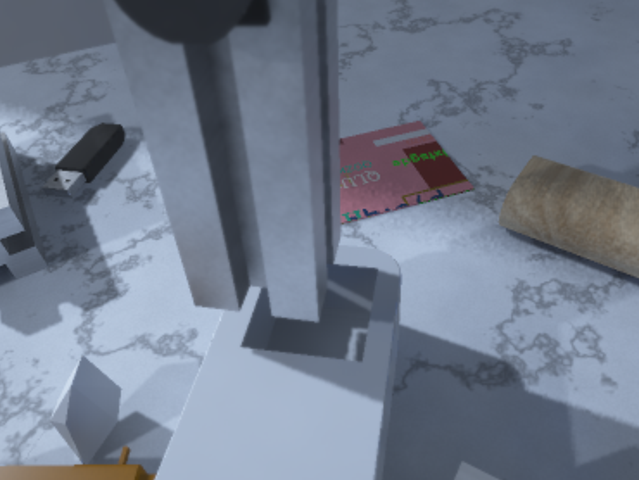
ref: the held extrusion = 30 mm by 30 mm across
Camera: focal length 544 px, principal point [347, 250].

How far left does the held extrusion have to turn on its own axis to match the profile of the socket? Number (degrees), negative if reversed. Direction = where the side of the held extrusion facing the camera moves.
0

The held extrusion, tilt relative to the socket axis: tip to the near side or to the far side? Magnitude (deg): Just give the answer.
Near side, 2 deg

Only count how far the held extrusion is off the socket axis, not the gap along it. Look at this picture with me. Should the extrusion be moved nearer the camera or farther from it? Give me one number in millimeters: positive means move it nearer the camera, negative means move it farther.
+6 mm

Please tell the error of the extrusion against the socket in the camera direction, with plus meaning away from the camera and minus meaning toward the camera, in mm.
+6 mm

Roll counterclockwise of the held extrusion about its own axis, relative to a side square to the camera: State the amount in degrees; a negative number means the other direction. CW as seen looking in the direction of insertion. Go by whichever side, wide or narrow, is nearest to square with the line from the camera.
-21

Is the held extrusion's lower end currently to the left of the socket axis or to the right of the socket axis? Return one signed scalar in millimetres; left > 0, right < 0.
+9

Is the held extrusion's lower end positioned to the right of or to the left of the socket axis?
Left

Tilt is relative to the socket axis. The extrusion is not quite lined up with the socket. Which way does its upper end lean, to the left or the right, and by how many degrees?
To the right, 3°

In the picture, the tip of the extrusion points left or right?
left
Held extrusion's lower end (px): [272, 268]
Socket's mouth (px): [313, 305]
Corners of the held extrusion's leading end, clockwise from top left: [234, 224], [340, 236], [318, 322], [194, 306]
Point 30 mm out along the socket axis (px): [301, 221]
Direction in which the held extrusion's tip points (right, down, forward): [0.00, 0.72, 0.69]
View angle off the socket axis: 39 deg
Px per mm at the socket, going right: 3.8

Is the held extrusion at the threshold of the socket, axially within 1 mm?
No
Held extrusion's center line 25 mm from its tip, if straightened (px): [256, 192]
